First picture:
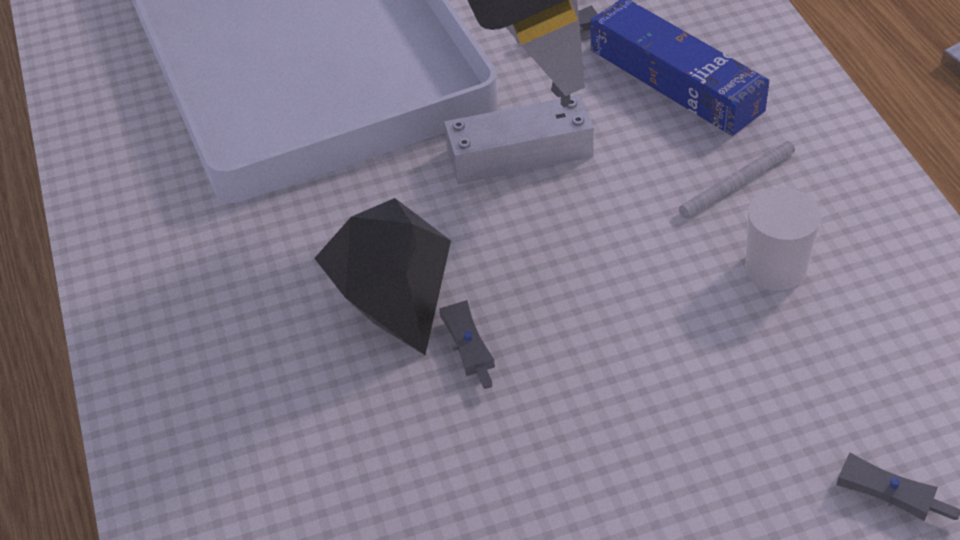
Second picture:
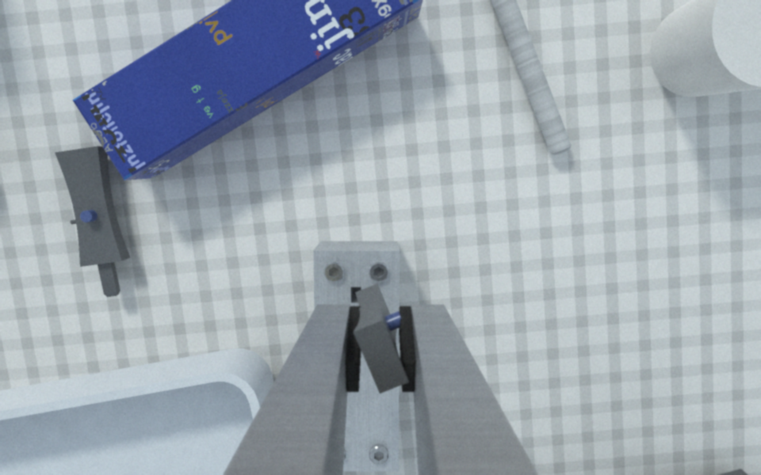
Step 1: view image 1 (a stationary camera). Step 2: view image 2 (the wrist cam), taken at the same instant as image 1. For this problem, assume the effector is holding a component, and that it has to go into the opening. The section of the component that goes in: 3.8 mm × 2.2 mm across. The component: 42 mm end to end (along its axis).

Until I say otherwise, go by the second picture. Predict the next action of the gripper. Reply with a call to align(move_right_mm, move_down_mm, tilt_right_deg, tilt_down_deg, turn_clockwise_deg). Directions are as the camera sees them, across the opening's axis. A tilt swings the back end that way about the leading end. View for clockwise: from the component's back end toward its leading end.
align(-5.2, 0.9, -2, 1, 22)

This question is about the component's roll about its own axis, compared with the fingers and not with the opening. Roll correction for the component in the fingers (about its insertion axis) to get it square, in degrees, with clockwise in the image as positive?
22°
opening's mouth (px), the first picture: (560, 115)
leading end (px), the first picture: (565, 105)
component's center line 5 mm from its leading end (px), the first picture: (565, 97)
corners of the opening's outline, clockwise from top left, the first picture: (555, 114), (564, 112), (566, 117), (556, 118)
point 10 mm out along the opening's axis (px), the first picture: (560, 98)
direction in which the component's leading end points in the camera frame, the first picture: [0.03, 0.64, 0.77]
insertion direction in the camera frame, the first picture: [0.06, 0.66, 0.75]
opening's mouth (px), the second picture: (356, 294)
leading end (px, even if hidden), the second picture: (375, 301)
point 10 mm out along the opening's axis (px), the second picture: (354, 304)
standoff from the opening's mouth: 10 mm
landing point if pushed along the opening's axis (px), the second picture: (375, 291)
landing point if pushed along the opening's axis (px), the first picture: (565, 123)
